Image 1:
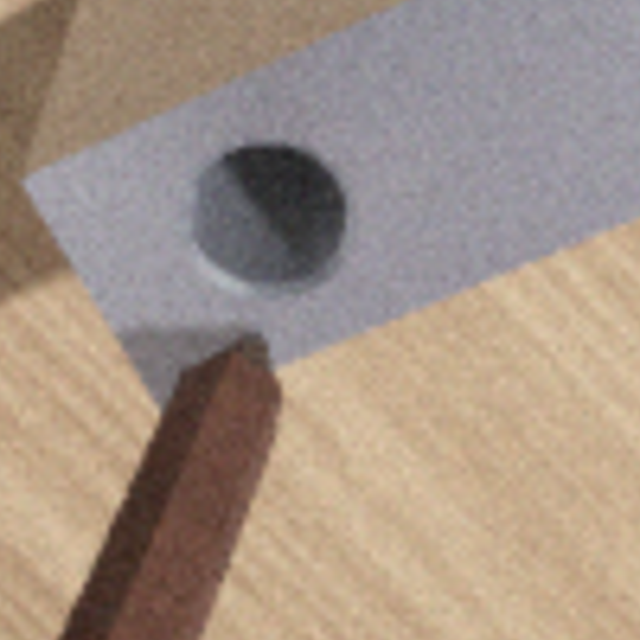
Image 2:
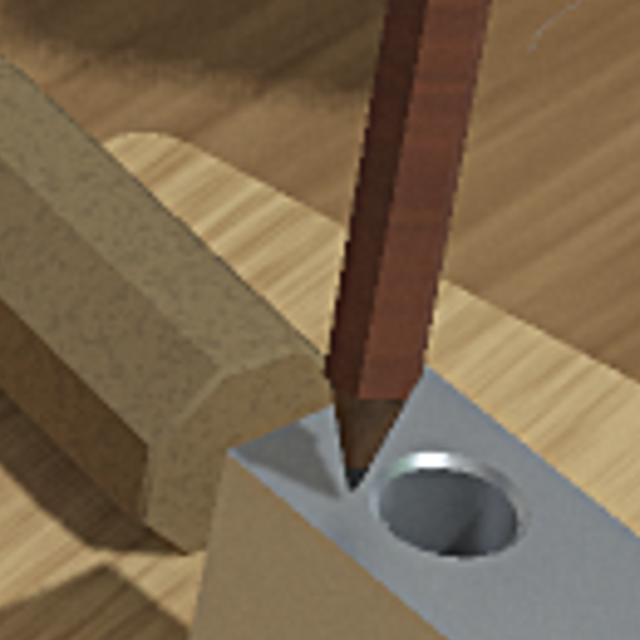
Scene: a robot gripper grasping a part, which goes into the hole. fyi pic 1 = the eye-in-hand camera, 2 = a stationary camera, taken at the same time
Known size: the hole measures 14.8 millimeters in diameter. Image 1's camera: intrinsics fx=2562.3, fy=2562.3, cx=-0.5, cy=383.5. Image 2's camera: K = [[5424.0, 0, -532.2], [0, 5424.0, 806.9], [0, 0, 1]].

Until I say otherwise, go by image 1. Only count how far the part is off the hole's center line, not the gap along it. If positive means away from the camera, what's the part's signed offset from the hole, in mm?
+10.8 mm

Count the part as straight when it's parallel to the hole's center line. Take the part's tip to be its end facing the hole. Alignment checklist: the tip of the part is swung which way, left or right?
right

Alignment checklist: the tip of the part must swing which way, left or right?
left

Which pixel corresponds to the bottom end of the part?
(258, 333)

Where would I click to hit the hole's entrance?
(267, 220)

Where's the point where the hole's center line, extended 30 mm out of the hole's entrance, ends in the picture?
(248, 376)

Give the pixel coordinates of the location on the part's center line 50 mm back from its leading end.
(139, 620)

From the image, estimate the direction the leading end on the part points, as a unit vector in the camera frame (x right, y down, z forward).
[0.27, -0.47, 0.84]

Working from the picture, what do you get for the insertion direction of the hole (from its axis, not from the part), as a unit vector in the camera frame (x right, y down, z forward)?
[0.14, -0.49, 0.86]

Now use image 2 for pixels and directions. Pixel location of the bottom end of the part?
(352, 488)

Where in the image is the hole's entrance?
(449, 505)

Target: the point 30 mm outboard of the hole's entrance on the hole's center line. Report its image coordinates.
(504, 277)

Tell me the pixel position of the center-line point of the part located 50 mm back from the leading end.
(429, 59)

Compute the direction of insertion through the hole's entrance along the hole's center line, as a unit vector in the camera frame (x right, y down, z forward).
[-0.06, 0.73, 0.69]

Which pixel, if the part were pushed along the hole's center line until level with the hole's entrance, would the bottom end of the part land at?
(348, 505)

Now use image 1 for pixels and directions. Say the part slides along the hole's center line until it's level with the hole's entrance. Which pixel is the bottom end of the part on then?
(260, 321)

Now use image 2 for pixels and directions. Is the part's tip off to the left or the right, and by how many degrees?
The right, 2°
